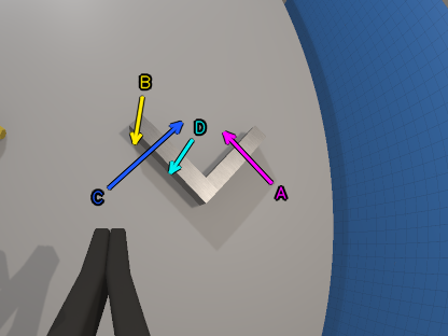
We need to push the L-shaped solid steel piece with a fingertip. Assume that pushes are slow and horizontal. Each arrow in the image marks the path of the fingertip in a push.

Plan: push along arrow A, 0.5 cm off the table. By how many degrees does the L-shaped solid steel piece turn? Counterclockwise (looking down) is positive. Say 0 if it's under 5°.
30
